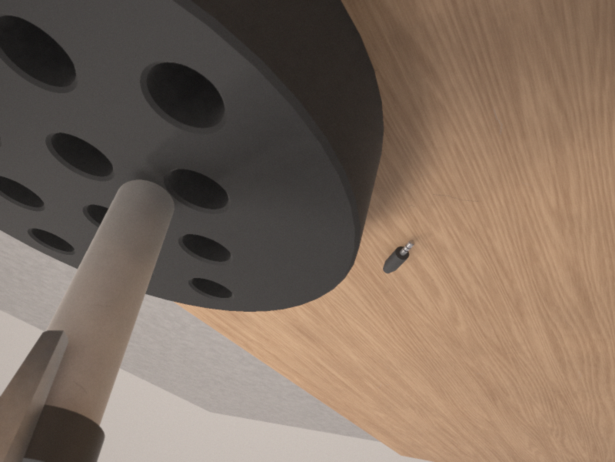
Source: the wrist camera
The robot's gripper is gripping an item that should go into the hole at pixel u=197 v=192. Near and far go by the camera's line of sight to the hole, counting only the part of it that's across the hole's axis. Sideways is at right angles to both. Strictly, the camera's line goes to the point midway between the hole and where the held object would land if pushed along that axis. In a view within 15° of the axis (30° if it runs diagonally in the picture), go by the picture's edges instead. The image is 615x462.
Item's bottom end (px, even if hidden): (146, 201)
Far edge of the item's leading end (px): (139, 217)
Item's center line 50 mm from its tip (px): (104, 300)
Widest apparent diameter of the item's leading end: 53 px
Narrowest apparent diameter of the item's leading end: 37 px
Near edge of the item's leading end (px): (154, 183)
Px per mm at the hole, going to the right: 2.7
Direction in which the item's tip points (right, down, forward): [0.00, -0.67, 0.74]
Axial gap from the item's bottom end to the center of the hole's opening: 0.68 cm
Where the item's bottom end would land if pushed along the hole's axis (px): (154, 187)
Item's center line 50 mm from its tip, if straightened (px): (81, 317)
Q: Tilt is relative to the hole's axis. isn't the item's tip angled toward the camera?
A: no
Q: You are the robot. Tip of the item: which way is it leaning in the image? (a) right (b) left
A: b
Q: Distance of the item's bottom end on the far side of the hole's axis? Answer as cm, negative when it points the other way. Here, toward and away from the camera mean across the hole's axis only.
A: 1.21
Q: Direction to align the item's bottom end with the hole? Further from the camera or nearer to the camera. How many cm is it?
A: Nearer, 1.21 cm
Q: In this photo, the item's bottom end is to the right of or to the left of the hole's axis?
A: Left
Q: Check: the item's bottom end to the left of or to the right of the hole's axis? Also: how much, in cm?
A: Left, 1.53 cm
